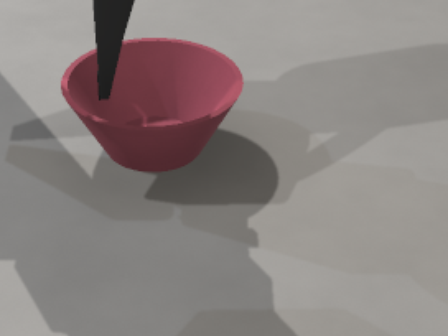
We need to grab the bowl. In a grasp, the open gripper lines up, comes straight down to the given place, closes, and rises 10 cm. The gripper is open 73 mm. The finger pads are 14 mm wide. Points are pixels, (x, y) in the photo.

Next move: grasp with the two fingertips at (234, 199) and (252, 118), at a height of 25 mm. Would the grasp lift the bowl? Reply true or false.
false
